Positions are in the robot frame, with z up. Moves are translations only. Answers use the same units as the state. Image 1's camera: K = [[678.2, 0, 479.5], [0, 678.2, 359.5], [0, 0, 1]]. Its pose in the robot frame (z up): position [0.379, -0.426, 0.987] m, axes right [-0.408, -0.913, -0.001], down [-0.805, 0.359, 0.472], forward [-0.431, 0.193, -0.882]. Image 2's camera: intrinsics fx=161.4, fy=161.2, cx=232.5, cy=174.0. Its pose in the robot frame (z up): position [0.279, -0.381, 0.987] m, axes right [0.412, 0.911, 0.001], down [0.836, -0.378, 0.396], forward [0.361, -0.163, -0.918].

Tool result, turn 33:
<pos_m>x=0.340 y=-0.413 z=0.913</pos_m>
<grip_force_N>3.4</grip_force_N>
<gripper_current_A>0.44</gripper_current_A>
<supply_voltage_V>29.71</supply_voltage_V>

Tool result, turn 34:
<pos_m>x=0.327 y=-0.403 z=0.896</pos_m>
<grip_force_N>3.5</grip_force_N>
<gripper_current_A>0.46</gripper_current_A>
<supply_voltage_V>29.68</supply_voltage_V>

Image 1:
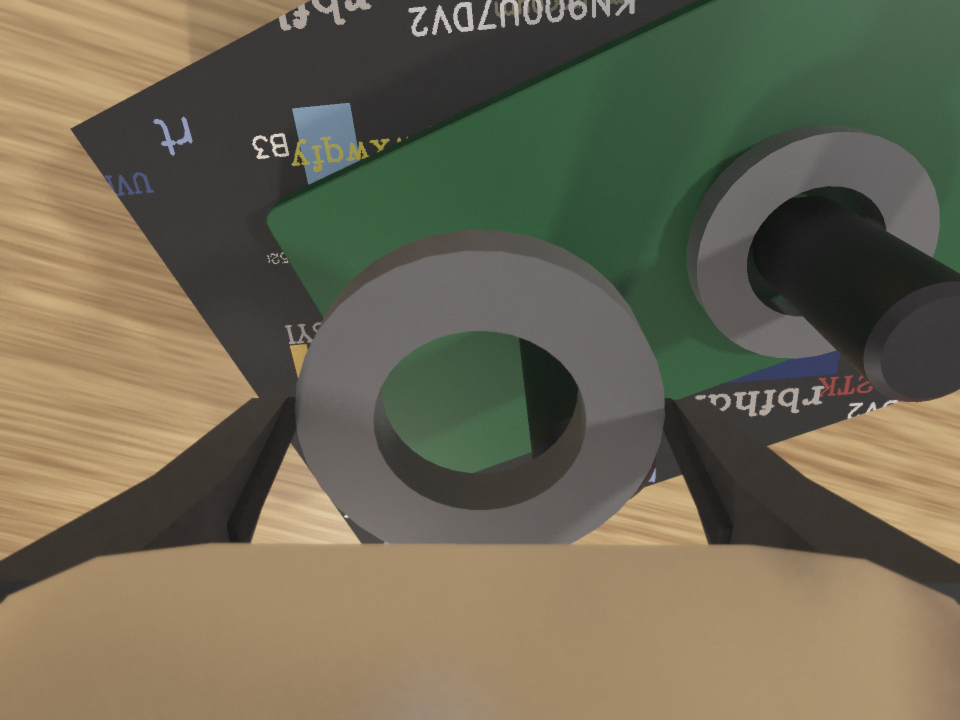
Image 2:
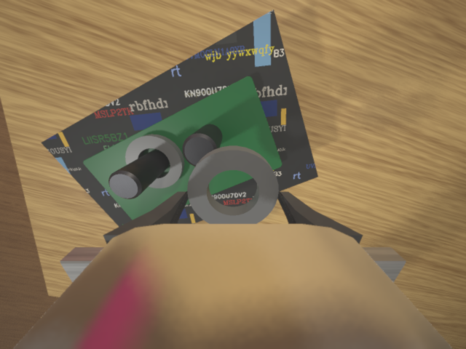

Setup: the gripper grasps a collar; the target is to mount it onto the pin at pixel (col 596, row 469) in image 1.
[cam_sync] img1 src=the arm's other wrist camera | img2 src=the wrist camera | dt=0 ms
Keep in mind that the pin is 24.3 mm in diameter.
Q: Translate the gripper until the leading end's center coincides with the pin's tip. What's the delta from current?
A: x=-0.029 y=-0.012 z=-0.009
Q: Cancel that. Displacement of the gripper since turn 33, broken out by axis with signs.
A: x=-0.013 y=0.010 z=-0.017
